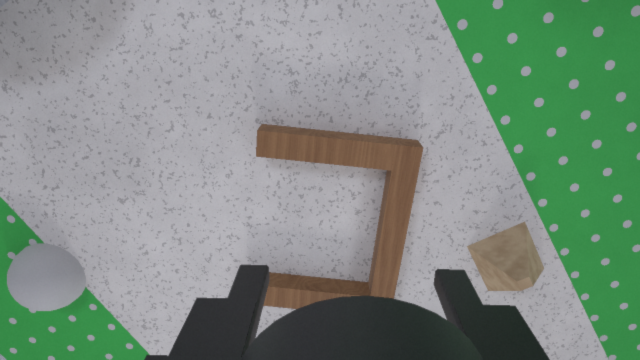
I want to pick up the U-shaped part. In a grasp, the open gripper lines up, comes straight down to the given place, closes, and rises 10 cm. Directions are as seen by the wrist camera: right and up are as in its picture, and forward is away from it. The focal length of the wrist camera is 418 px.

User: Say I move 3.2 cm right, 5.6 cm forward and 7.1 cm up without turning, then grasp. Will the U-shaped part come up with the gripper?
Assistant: No
